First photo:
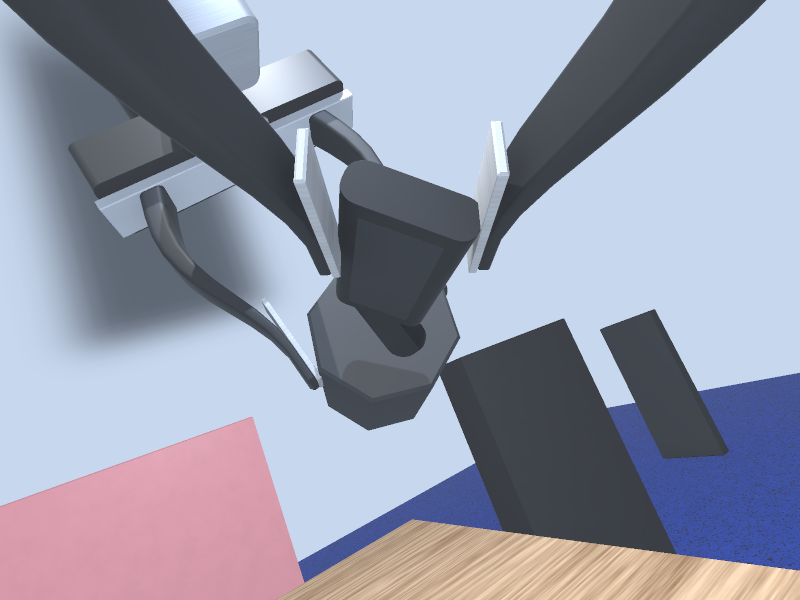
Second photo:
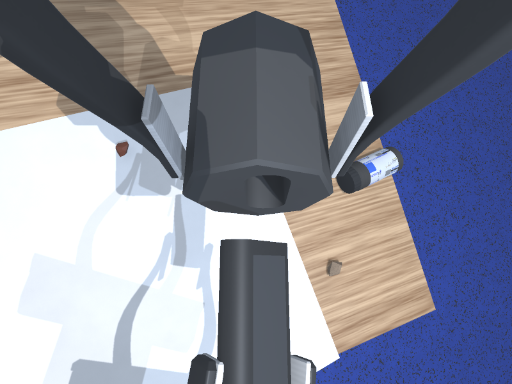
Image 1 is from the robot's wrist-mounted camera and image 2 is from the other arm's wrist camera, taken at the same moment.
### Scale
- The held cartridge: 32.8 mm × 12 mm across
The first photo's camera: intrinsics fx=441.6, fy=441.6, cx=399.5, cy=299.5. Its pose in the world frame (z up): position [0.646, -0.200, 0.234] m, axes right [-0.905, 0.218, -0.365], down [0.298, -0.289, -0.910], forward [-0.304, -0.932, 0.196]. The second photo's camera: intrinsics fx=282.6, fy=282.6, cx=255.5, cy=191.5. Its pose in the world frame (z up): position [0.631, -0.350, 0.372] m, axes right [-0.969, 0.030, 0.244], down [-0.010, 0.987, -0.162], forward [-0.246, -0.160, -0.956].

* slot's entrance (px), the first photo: (387, 315)
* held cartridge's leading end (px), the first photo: (381, 299)
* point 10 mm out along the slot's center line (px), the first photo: (389, 304)
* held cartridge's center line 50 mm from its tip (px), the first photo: (402, 232)
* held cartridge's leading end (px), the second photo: (256, 242)
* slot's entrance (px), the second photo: (266, 194)
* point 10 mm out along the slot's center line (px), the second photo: (267, 218)
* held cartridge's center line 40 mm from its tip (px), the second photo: (256, 360)
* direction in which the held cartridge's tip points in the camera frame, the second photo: [0.00, -0.97, 0.24]
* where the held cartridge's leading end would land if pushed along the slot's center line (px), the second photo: (256, 194)
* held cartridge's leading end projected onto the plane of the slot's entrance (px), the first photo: (378, 320)
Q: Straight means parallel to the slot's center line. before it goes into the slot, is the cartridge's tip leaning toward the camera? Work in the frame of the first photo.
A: no
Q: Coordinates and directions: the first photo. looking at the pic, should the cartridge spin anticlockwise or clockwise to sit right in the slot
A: clockwise
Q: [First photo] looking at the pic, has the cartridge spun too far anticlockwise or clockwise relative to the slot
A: anticlockwise
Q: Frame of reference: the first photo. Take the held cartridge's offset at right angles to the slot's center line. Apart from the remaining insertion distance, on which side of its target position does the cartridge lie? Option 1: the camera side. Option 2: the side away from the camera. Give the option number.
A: 1
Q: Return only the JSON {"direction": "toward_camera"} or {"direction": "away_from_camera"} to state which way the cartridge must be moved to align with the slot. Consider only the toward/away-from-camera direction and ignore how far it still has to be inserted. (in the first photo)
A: {"direction": "away_from_camera"}
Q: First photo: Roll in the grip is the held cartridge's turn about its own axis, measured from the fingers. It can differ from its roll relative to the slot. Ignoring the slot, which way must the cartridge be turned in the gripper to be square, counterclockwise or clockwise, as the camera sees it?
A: It must be turned counterclockwise in the gripper.
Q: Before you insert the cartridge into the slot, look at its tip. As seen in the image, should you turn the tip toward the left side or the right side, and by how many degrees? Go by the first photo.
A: The right side, 4 degrees
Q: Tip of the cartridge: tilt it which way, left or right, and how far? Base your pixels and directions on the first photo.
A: 4° to the right
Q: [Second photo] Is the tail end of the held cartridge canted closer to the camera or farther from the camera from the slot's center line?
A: farther
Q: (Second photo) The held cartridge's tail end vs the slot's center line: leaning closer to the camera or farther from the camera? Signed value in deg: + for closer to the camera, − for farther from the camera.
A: -6
